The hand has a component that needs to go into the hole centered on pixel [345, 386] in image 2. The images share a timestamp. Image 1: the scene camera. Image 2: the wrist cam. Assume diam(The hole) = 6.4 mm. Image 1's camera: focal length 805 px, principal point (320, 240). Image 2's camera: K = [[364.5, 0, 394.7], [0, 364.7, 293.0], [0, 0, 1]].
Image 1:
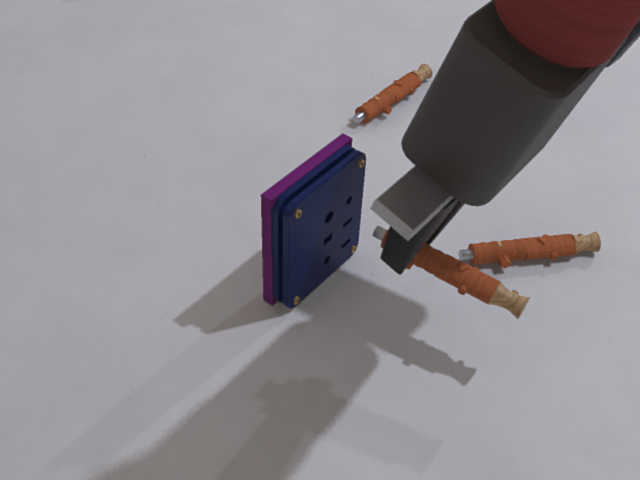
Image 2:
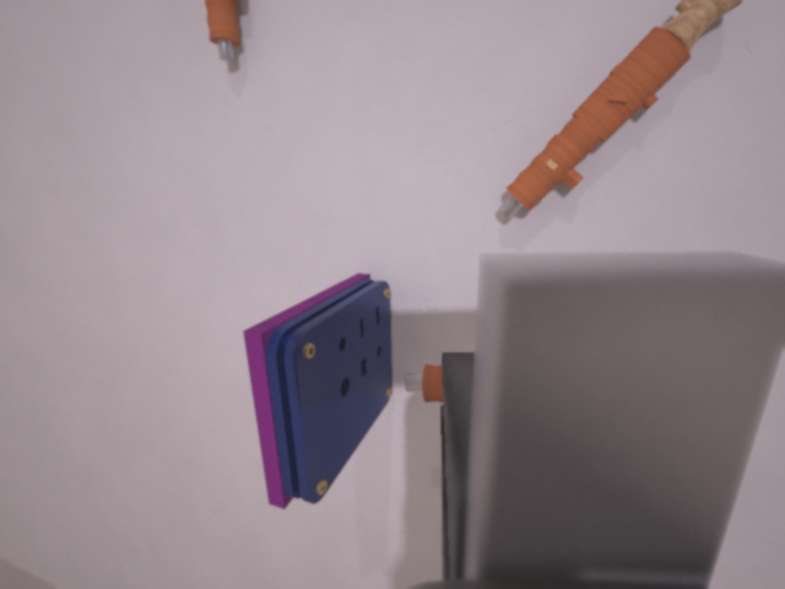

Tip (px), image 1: (375, 230)
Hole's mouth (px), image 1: (329, 217)
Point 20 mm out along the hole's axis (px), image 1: (363, 236)
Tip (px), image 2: (407, 382)
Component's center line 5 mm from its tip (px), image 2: (422, 382)
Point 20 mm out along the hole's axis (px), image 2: (401, 397)
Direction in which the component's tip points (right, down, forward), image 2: [-0.95, 0.04, 0.30]
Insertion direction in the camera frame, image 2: [-0.93, -0.08, 0.34]
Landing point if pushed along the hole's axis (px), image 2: (343, 371)
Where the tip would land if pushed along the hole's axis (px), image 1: (337, 209)

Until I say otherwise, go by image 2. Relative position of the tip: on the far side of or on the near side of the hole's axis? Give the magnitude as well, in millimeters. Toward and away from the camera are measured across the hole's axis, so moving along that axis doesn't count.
3.8 mm to the near side

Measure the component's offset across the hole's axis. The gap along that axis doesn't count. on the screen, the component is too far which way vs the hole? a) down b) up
b

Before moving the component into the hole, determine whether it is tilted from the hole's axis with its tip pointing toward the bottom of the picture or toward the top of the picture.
Down

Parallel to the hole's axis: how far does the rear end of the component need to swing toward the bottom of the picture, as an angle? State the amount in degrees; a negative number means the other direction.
8

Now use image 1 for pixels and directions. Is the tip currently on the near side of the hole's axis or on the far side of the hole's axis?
Far side

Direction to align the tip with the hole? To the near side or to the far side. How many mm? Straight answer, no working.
3.7 mm to the near side
